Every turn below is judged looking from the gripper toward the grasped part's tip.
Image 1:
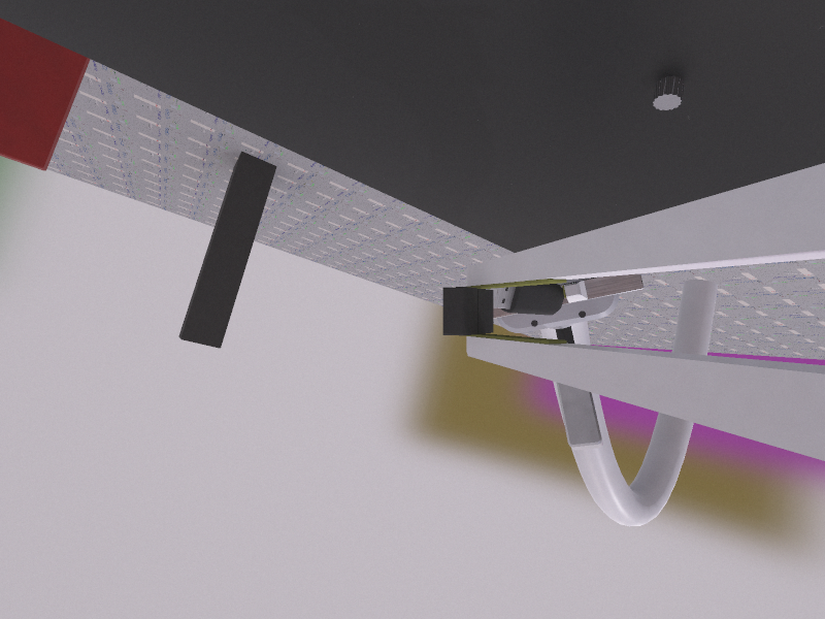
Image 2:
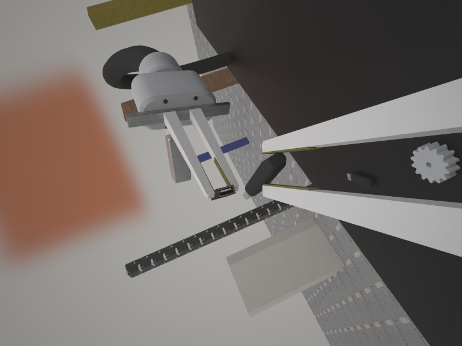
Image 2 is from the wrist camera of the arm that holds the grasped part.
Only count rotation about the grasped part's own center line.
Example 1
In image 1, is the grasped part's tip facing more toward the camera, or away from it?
toward
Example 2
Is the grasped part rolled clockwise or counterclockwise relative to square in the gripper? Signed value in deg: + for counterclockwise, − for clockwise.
31
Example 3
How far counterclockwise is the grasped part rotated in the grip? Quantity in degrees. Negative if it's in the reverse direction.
31
